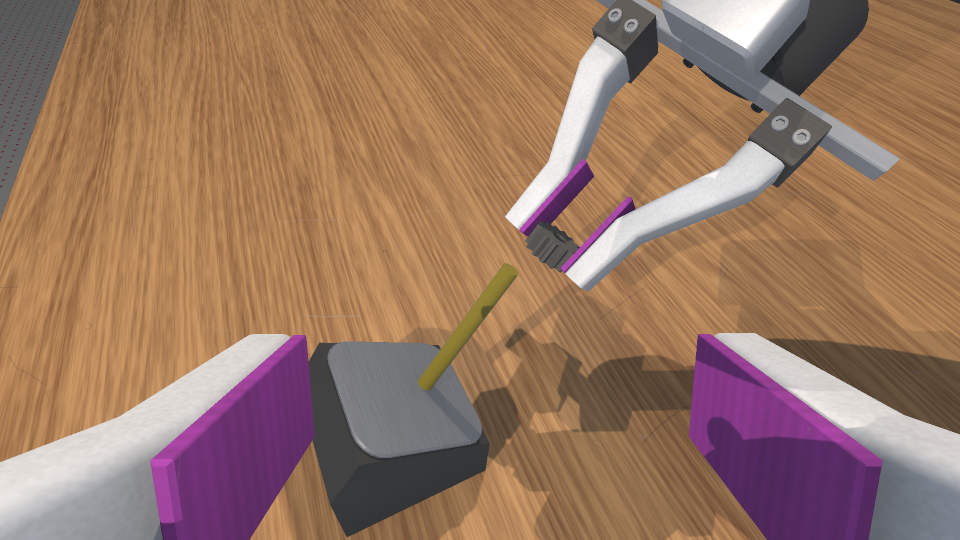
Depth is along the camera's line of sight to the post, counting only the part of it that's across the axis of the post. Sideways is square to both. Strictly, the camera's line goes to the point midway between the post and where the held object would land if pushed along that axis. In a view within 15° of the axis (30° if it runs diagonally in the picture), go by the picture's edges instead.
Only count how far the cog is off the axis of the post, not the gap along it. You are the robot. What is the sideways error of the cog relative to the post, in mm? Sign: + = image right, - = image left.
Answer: +7 mm
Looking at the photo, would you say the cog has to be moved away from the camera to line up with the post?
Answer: No
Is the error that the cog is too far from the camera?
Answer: Yes
